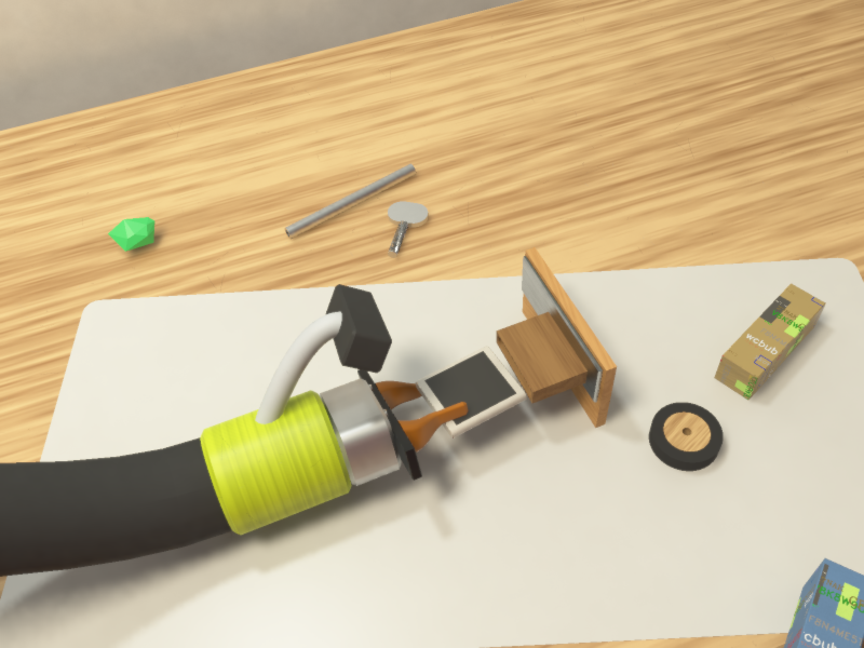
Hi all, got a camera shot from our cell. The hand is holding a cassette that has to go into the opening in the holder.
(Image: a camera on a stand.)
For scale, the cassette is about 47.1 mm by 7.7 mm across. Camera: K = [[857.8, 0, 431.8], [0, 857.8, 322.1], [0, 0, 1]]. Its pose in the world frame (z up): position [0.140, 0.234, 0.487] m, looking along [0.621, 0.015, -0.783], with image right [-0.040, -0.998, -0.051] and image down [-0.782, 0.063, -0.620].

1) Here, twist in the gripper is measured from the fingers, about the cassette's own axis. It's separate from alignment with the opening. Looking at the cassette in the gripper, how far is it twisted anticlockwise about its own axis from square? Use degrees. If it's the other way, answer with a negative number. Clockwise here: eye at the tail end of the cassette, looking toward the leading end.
-25

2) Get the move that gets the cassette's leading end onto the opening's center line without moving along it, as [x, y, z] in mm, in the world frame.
[-0.6, -0.2, 3.6]

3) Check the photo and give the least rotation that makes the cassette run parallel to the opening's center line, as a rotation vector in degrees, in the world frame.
[0, 0, -7]

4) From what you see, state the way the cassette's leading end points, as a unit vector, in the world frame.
[0.46, -0.89, 0.01]

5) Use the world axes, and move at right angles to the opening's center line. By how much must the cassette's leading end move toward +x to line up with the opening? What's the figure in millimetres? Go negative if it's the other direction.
-1

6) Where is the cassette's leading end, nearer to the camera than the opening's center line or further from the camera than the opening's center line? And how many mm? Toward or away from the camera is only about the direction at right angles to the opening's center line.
Unclear from this view: probably between 1 mm further and 12 mm further. A closer look or another angle would help.

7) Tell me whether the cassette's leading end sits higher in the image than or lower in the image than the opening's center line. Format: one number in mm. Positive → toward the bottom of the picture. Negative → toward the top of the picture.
1

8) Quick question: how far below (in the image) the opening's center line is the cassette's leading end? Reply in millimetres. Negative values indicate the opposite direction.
1

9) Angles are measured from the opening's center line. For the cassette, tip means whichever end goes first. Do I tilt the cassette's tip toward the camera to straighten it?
Yes.

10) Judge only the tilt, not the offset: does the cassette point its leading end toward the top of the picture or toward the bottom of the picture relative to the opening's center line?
Up

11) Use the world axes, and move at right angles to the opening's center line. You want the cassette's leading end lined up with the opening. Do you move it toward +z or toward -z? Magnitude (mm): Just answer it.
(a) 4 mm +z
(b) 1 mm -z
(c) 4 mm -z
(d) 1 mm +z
a

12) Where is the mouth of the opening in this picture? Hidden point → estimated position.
(513, 366)

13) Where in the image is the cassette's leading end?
(506, 371)

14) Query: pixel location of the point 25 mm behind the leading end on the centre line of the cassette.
(472, 389)

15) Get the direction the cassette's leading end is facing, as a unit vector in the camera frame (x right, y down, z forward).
[0.87, -0.42, 0.27]

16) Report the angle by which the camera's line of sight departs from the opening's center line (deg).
74

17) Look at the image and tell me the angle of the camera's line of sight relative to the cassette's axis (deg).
71

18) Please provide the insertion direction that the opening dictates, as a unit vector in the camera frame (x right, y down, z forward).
[0.92, -0.33, 0.20]

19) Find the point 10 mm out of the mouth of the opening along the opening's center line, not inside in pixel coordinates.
(499, 371)

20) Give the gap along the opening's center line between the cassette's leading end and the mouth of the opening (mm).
5

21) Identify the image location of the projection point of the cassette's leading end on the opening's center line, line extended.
(506, 369)

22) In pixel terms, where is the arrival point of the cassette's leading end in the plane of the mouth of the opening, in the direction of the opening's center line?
(513, 369)

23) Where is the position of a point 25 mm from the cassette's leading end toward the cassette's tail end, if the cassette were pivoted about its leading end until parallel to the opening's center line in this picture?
(470, 385)
